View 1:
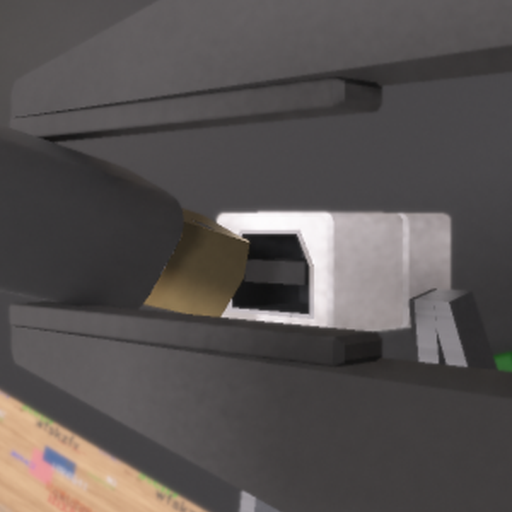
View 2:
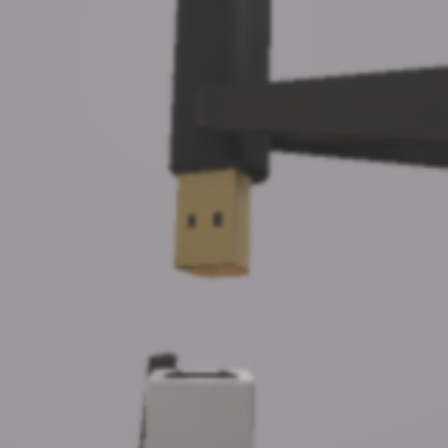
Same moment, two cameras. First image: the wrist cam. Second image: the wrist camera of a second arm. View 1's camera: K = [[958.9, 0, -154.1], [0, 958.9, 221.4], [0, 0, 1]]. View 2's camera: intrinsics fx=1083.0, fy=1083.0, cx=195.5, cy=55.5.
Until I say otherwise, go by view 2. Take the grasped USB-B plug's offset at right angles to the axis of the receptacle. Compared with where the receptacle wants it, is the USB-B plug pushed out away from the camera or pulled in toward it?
Pushed out
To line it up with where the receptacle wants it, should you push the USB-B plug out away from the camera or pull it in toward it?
Pull in
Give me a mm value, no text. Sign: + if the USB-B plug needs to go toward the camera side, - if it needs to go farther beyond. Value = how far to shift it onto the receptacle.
1
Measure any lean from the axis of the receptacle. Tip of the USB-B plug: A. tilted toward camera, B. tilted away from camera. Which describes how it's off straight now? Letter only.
A
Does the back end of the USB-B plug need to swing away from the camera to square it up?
No
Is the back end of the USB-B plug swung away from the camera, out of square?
Yes
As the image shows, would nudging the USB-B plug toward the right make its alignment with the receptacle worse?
Yes
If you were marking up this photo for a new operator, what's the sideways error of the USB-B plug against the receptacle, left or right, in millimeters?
Right, 2 mm
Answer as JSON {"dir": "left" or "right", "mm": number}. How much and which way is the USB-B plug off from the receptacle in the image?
{"dir": "right", "mm": 2}
